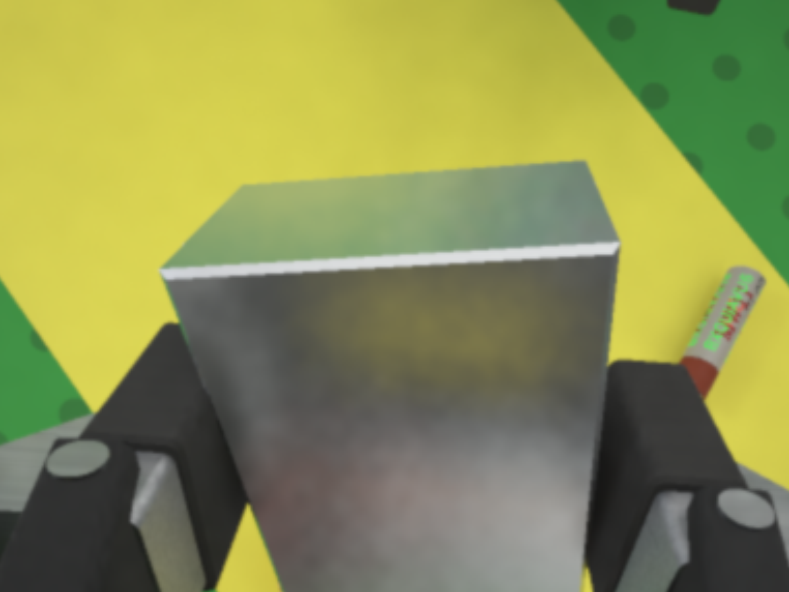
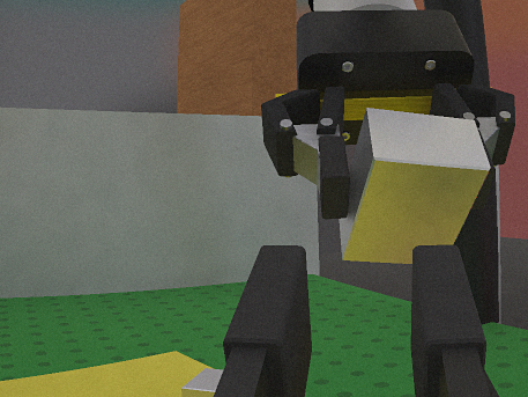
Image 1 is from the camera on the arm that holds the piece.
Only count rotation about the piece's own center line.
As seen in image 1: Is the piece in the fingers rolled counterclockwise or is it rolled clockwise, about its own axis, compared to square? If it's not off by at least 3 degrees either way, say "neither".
counterclockwise

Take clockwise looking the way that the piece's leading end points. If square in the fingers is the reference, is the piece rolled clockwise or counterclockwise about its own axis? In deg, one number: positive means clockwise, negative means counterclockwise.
-9

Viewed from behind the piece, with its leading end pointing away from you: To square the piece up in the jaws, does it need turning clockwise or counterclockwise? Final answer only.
clockwise
